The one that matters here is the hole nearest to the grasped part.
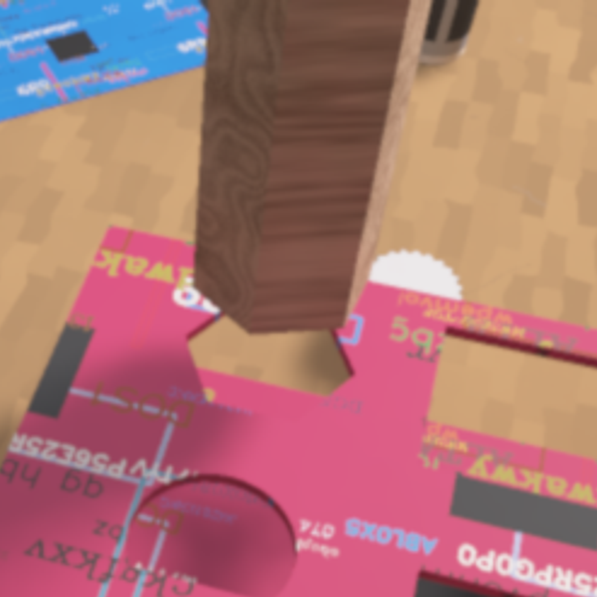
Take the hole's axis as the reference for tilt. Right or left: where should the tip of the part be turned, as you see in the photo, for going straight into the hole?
left
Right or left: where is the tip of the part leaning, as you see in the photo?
right
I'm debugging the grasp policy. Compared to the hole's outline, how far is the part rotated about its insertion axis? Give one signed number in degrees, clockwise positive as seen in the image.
-22°
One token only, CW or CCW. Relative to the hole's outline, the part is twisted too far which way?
CCW
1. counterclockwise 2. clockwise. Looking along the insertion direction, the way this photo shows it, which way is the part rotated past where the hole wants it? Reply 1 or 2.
1
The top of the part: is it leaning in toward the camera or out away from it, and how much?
Out away from the camera, 8 degrees
